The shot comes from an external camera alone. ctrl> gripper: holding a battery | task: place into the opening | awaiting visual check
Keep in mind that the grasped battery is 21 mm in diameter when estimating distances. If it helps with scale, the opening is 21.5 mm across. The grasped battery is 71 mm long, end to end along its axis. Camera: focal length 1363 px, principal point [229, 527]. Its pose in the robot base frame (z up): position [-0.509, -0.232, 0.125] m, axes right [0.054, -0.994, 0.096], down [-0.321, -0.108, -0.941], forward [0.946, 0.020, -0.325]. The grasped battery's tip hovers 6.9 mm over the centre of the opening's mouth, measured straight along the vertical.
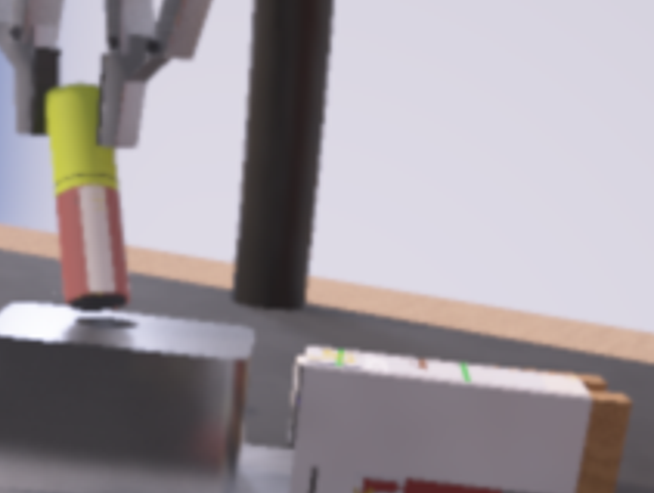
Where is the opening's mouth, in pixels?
[105, 322]
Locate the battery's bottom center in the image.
[98, 303]
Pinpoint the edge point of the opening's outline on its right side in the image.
[139, 324]
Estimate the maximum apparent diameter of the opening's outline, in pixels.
67 px
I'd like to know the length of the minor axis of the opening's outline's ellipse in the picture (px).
13 px
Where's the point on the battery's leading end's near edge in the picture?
[96, 292]
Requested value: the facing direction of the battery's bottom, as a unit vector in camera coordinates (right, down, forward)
[0.11, 0.98, -0.15]
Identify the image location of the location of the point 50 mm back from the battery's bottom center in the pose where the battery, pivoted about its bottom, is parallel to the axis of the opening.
[108, 141]
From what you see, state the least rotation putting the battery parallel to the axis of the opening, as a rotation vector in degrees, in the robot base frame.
[13, -27, 0]
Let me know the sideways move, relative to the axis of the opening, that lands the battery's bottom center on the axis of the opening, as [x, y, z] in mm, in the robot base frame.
[5.5, -2.1, 0.0]
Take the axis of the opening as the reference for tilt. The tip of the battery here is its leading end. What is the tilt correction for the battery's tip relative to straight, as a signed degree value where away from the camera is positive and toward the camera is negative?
+28.6°
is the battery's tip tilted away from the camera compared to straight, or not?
no
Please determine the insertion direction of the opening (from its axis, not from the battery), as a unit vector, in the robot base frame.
[0.00, 0.00, -1.00]
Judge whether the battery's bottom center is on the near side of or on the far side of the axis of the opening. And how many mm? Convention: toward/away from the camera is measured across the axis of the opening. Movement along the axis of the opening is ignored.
Unclear from this view: somewhere between 10.0 mm to the near side and 12.0 mm to the far side. A closer look or another angle would help.
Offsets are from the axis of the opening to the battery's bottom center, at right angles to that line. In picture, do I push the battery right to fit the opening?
Yes
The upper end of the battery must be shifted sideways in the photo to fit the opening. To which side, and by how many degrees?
Right, 9.1°
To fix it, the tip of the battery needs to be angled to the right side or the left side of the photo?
It needs to be angled to the left side.
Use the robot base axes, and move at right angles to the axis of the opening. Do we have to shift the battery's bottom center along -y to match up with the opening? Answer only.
Yes
